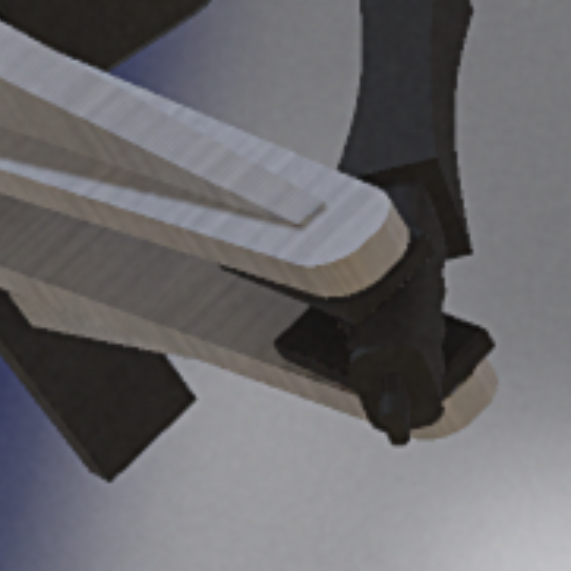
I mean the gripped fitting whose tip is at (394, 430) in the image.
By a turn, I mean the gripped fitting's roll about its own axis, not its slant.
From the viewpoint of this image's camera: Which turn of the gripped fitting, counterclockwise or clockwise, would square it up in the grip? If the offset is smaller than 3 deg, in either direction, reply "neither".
counterclockwise
